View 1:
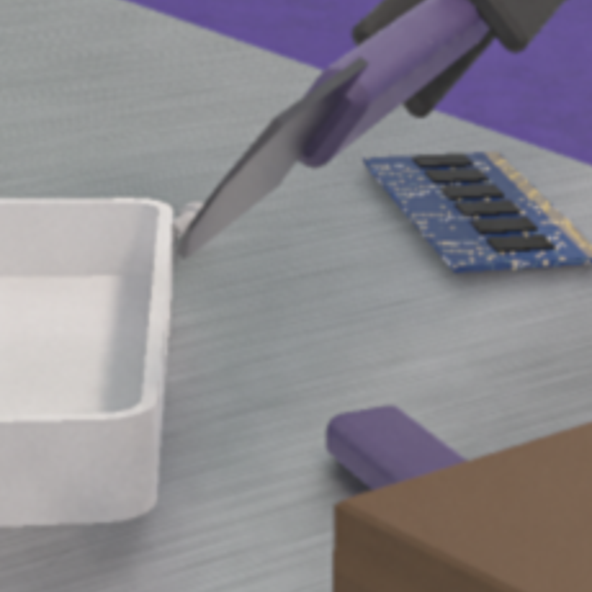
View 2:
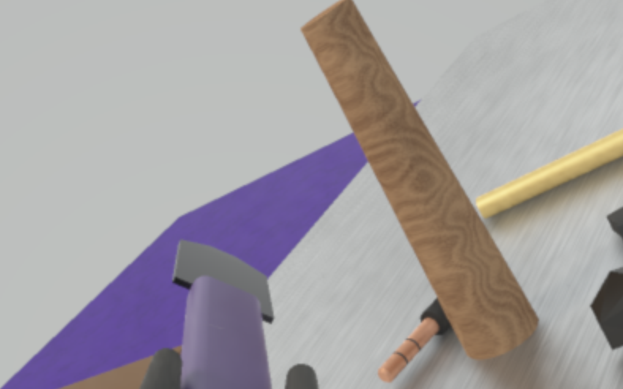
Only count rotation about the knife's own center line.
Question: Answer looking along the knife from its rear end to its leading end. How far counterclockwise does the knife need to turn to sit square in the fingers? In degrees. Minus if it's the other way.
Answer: 18
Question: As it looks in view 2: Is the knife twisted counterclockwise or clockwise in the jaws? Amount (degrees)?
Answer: 18° clockwise
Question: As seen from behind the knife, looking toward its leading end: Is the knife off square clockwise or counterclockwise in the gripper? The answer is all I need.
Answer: Clockwise
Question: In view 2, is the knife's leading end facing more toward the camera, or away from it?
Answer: Away
